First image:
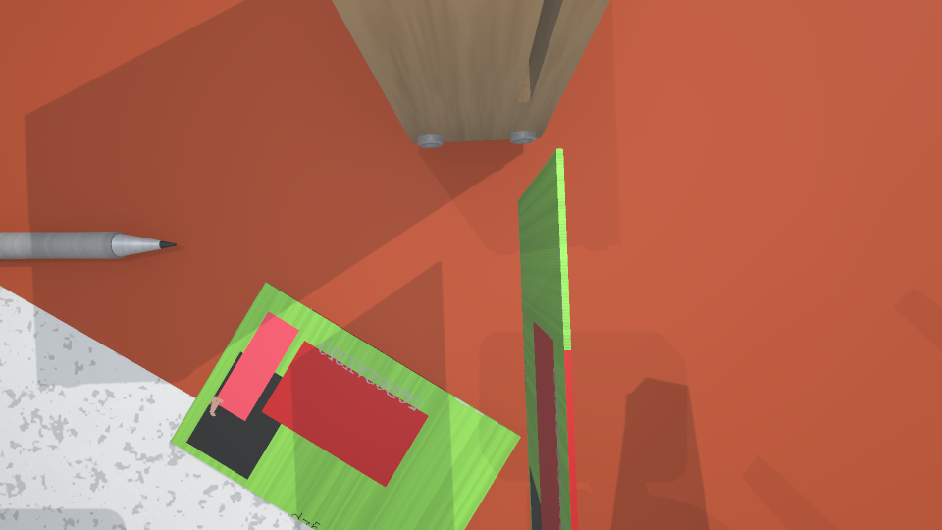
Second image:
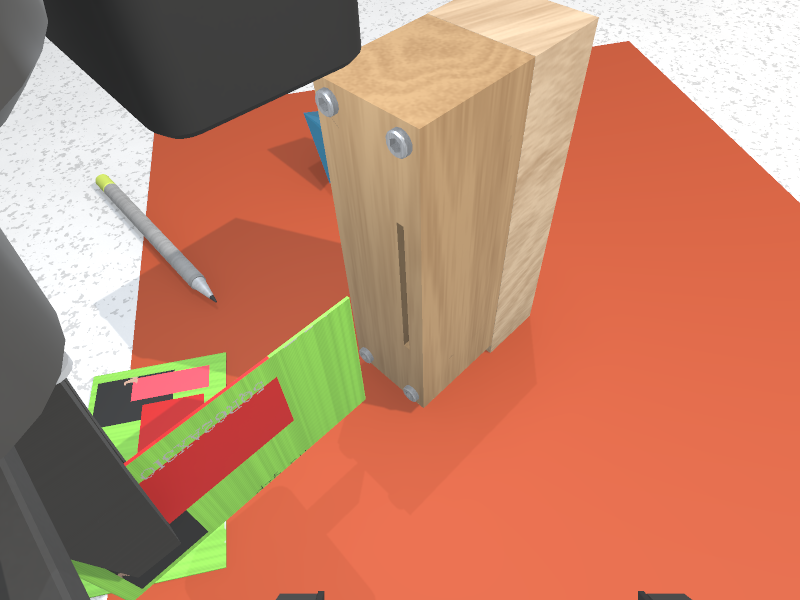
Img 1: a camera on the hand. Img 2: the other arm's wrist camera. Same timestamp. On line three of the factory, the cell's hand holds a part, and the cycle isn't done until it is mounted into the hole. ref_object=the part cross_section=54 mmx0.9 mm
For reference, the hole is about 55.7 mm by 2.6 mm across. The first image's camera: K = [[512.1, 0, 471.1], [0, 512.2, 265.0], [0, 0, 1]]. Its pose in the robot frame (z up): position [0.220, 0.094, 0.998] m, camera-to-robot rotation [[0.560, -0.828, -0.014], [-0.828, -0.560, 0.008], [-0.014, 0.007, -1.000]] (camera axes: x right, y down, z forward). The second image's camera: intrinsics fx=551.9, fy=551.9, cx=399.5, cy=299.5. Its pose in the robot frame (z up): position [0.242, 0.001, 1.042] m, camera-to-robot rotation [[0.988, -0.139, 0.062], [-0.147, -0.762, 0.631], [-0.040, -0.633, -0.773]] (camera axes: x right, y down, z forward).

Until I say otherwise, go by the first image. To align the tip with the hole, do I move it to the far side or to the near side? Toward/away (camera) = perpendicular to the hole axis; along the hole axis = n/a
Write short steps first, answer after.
The first image: tip at (533, 181), hole at (540, 46)
The second image: tip at (357, 353), hole at (403, 293)
Let g be the gap along the axis, d the offset away from the first image's camera, and s the offset to the right in the first image
s ≈ -2.0 mm
In the first image it looks 22.2 mm out along the axis: 0.93 g + 0.38 d = 22.2
In the second image it looks 5.5 mm across the axis (down is positive): 0.62 d + 0.78 s = 5.5
Solving: g = 19.2 mm, d = 11.4 mm
=> near side

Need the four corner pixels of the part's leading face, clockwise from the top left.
(554, 150), (561, 150), (522, 198), (518, 199)

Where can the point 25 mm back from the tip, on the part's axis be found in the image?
(539, 320)

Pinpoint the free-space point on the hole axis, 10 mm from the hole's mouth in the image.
(542, 110)

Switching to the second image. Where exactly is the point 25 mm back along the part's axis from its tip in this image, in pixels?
(291, 408)

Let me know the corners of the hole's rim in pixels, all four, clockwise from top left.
(396, 222), (403, 226), (409, 349), (403, 345)

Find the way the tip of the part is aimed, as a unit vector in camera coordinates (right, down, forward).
[0.71, -0.56, 0.42]

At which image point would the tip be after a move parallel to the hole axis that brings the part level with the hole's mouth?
(403, 316)

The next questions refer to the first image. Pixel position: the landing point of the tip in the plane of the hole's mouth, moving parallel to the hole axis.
(529, 73)

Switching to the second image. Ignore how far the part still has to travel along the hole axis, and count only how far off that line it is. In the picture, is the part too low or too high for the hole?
It's too low in the picture.

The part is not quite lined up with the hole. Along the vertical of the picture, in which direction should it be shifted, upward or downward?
Upward
